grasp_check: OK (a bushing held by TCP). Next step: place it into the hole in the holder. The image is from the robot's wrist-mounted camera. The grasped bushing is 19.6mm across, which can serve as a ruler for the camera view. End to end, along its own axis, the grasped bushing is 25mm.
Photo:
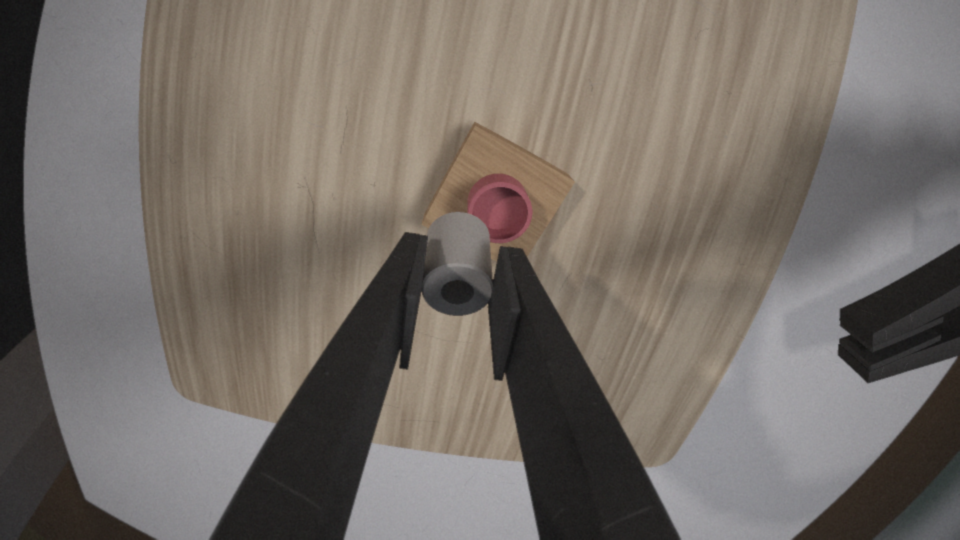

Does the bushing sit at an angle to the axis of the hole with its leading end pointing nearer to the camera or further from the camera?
nearer

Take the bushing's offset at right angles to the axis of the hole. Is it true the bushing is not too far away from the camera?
Yes

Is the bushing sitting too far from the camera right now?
No

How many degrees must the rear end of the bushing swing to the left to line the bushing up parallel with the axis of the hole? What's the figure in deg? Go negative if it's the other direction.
-1

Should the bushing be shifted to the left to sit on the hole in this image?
No

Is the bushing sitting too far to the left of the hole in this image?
Yes
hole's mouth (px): [500, 213]
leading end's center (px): [458, 238]
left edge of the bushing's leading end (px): [427, 240]
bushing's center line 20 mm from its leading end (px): [457, 281]
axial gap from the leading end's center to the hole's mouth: 23.5 mm
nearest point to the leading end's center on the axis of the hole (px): [505, 238]
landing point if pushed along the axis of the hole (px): [459, 213]
